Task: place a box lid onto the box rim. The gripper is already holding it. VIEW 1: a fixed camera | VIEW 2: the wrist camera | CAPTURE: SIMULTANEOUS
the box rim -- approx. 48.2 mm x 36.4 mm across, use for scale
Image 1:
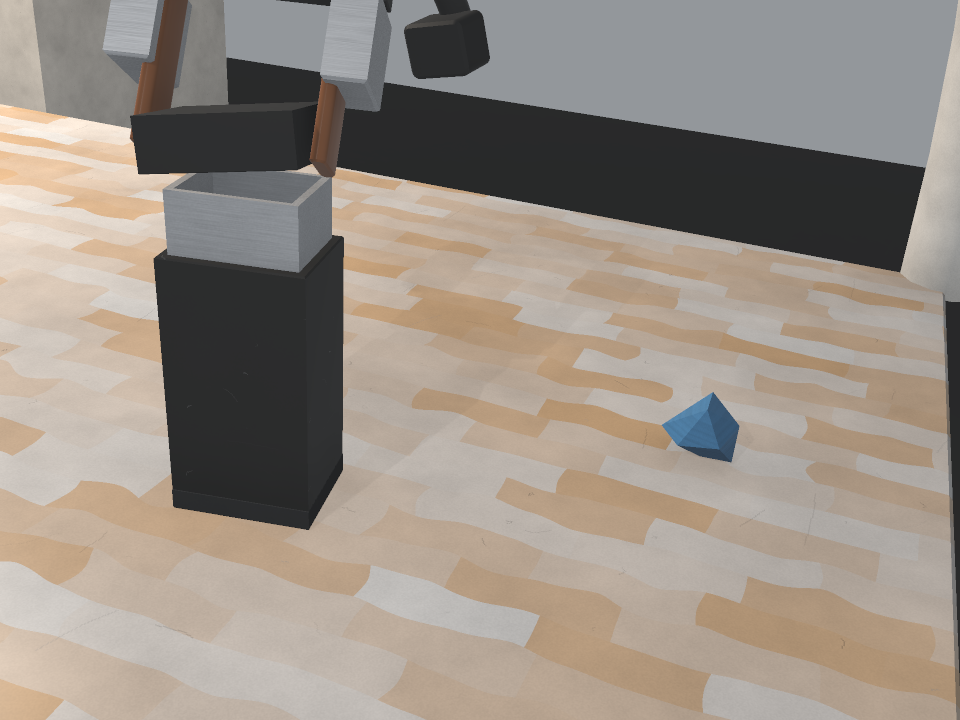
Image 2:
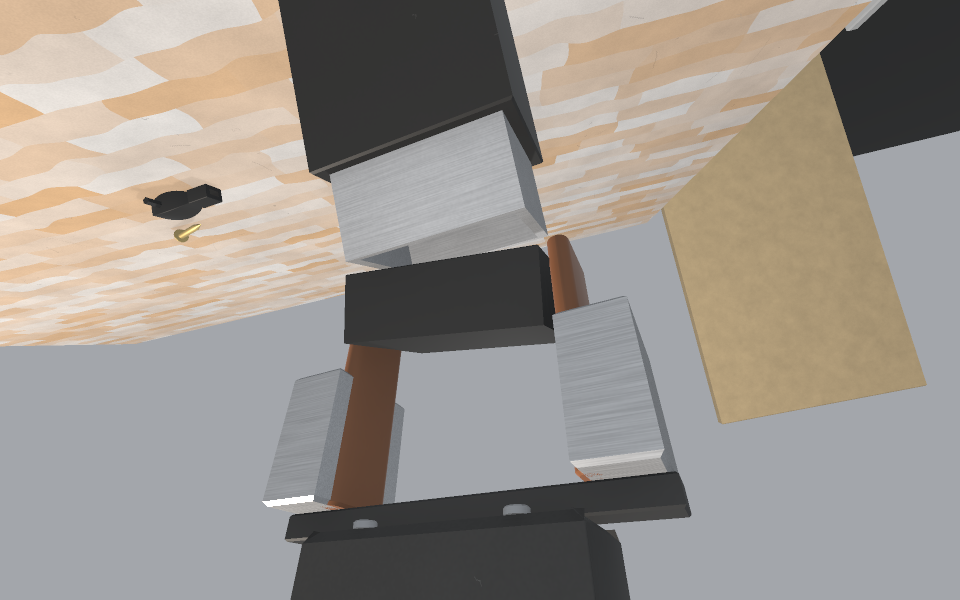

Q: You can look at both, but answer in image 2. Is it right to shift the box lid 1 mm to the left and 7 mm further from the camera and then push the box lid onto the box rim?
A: No. That move goes the wrong way. Tilt the box lid's rear end 10 deg to the right and 5 deg further from the camera, pivoting on its leading end. Turn it 3 deg clockwise, as seen from its rear end. Shift the box lid 1 mm to the left and 7 mm nearer to the camera. Then guide it straight on.
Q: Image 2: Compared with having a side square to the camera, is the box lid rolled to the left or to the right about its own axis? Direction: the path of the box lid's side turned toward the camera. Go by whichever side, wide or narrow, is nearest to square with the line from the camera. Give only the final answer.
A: left
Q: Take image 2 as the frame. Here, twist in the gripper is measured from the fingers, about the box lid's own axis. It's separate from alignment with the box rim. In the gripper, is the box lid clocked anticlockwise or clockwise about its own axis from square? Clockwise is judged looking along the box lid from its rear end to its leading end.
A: clockwise
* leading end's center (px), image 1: (239, 164)
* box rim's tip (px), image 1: (250, 182)
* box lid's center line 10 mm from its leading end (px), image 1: (236, 134)
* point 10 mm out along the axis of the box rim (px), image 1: (249, 154)
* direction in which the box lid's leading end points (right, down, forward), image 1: [0.04, 0.95, 0.30]
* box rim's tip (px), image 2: (455, 247)
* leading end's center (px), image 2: (466, 278)
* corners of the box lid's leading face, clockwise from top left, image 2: (345, 274), (538, 243), (570, 282), (421, 300)
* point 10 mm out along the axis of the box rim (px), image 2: (463, 282)
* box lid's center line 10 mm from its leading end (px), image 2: (467, 312)
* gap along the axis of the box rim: 8 mm
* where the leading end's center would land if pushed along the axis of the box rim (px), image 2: (460, 251)
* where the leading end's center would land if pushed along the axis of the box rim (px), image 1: (240, 187)
